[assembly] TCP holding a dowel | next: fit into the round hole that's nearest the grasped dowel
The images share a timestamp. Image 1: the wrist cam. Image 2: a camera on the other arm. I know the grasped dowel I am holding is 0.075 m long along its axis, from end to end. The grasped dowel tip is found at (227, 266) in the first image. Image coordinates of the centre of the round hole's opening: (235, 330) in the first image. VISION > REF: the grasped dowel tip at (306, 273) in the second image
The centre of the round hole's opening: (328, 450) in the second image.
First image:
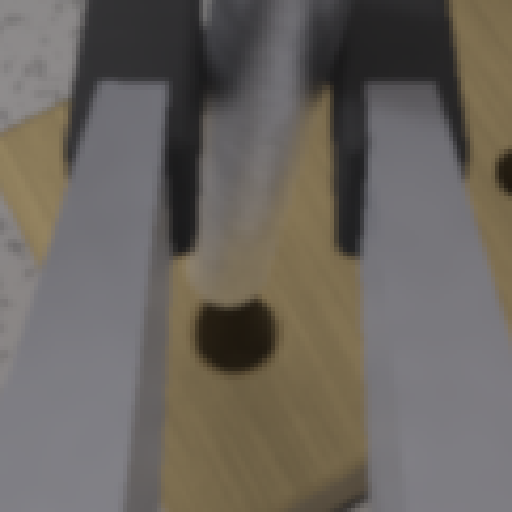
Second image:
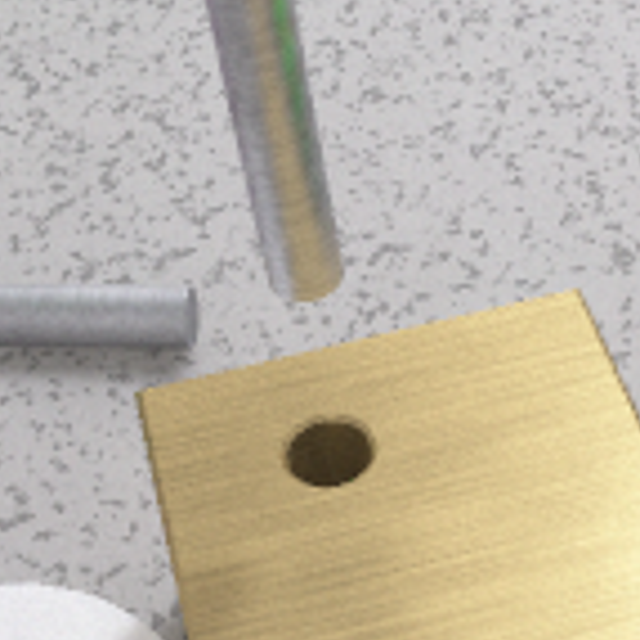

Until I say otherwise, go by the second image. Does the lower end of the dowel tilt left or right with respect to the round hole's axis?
right
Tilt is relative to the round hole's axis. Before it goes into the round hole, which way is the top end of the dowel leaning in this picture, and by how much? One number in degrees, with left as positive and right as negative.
3°
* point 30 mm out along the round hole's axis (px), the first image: (232, 260)
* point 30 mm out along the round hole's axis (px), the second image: (300, 258)
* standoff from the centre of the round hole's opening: 27.5 mm
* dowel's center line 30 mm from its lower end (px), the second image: (260, 51)
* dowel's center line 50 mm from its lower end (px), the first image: (262, 85)
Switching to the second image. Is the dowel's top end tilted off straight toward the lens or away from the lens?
Toward the lens, 3 degrees.
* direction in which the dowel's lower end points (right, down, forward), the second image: [0.02, 0.66, 0.75]
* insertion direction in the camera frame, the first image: [-0.02, 0.34, 0.94]
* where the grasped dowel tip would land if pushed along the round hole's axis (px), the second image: (331, 446)
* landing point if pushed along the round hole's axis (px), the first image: (231, 328)
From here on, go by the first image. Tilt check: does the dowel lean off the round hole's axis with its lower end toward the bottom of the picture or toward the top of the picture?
up
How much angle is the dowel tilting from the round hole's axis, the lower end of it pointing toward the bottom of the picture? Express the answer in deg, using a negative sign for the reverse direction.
-2
